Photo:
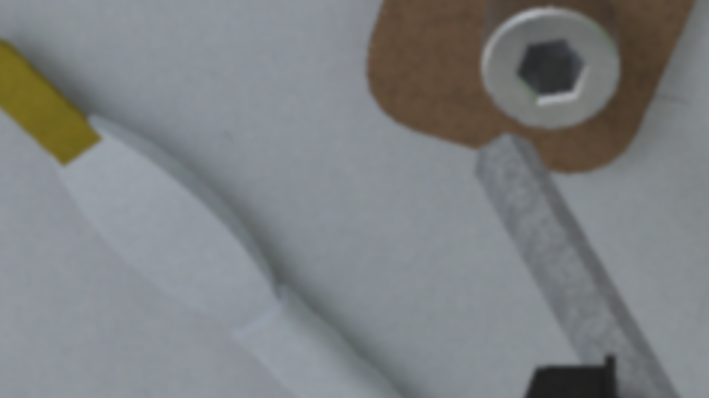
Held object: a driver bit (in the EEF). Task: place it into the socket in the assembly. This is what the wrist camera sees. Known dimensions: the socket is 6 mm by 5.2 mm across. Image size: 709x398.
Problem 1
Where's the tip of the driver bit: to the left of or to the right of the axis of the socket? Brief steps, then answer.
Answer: Tip at [500, 154], socket at [550, 71]
Gap along the axis ≈ 10.8 mm
Pushed straight in, it lands at [500, 85]
Its miss has a component of 50.2 px left
Scale that way ≈ 11.61 px/mm
Offset = 50.2 / 11.61 = 4.3 mm
So: left

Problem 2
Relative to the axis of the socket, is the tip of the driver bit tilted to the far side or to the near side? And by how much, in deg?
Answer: near side, 13°

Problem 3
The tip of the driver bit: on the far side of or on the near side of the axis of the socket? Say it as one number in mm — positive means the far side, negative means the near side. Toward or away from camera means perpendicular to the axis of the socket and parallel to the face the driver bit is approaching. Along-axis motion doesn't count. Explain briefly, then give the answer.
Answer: Tip at [500, 154], socket at [550, 71]
Gap along the axis ≈ 10.8 mm
Pushed straight in, it lands at [500, 85]
Its miss has a component of 13.9 px to the far side
Scale that way ≈ 10.08 px/mm
Offset = 13.9 / 10.08 = 1.4 mm
So: 1.4

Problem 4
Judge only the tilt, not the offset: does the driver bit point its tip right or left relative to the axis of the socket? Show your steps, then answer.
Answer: Tip at [500, 154]
20 mm back along its center line: [599, 326]
If it were straight, that would be at [500, 299]
The difference has a component of 99.3 px right
At about 12.95 px/mm, that's 99.3 / 12.95 = 7.7 mm
Its tail end leans asin(7.7 / 20) = 23° that way, so its tip points left
So: left
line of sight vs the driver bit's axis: 50°
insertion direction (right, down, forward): [-0.06, -0.66, 0.74]
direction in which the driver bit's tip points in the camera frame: [-0.43, -0.75, 0.50]
